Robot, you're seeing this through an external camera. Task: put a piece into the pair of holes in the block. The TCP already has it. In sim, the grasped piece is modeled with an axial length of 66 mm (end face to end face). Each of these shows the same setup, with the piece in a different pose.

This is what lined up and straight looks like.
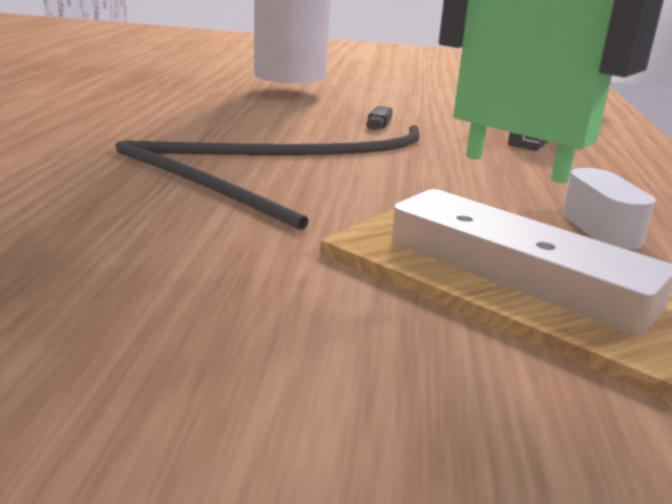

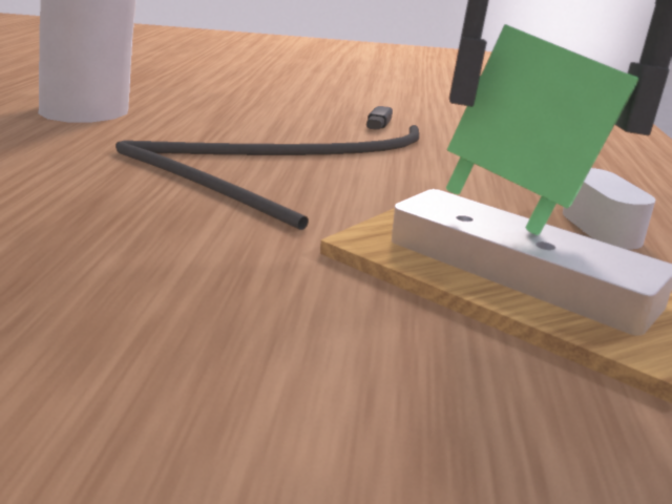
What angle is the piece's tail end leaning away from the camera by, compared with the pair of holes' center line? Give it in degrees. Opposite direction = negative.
8.8

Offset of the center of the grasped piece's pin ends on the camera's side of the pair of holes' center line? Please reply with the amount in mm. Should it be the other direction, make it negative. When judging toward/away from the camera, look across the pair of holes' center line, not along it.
-6.1

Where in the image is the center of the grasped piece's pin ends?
(491, 211)

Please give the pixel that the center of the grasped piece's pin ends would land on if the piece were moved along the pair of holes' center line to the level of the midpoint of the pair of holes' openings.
(489, 223)

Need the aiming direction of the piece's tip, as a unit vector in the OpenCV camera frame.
[-0.37, 0.87, 0.34]

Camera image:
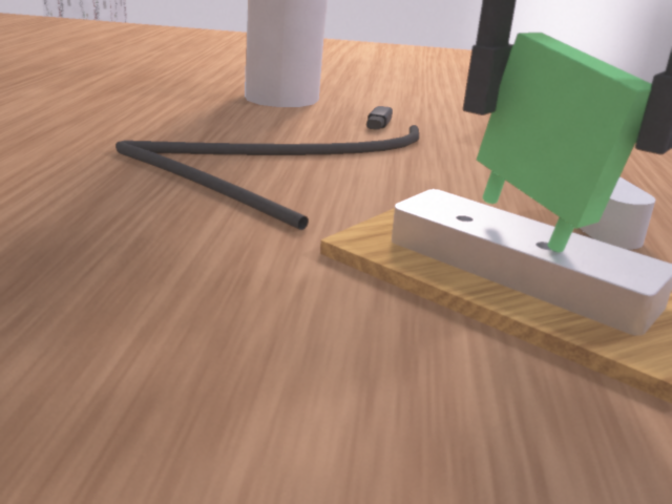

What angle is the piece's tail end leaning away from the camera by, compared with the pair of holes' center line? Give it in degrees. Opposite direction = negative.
-6.6

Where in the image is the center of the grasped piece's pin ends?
(521, 223)

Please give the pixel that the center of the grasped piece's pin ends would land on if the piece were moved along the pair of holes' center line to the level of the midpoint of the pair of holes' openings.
(519, 233)

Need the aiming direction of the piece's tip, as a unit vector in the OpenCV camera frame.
[-0.17, 0.81, 0.56]

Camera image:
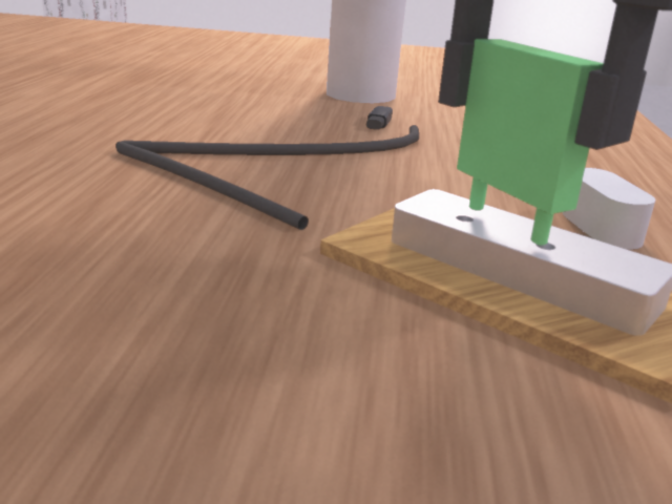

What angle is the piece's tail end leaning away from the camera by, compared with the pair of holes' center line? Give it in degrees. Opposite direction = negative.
0.0

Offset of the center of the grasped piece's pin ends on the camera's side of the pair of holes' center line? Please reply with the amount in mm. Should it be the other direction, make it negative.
-0.4

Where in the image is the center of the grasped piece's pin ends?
(505, 224)

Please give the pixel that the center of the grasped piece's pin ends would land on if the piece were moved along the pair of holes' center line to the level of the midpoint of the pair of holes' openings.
(504, 231)

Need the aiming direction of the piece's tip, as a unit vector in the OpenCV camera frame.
[-0.06, 0.90, 0.43]

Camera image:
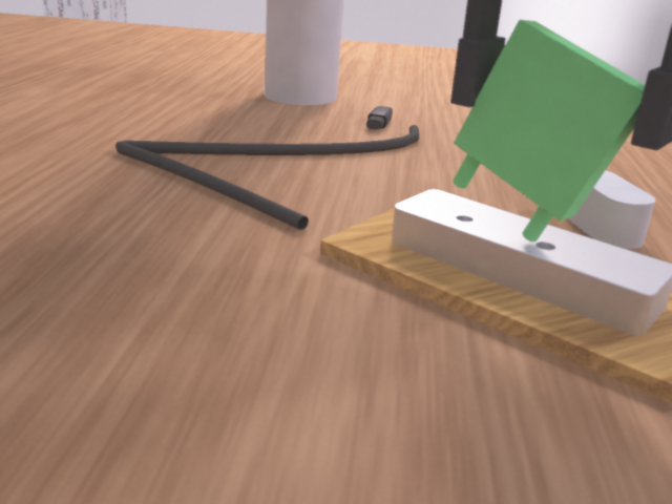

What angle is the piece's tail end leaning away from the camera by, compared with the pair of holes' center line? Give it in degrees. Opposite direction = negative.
-3.6

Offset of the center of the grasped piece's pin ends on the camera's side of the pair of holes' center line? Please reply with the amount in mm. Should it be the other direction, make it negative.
-0.5

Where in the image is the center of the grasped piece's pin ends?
(492, 210)

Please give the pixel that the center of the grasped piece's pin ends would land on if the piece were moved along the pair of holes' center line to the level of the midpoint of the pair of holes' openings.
(489, 229)

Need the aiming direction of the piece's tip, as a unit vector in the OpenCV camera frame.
[-0.36, 0.77, 0.53]

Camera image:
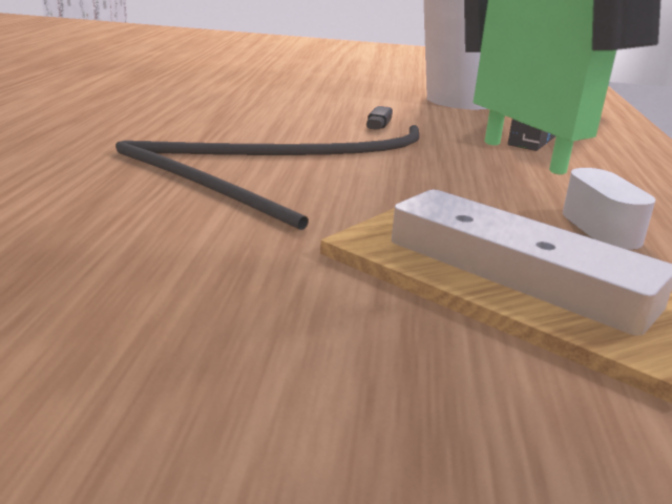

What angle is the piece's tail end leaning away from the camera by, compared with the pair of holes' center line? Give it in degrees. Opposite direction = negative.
-1.9

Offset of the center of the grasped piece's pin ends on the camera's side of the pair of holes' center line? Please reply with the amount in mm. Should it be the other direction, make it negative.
-12.0

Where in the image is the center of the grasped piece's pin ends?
(523, 157)

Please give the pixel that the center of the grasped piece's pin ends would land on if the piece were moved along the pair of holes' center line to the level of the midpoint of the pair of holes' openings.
(511, 221)

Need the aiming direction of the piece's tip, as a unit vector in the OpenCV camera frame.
[-0.06, 0.89, 0.46]
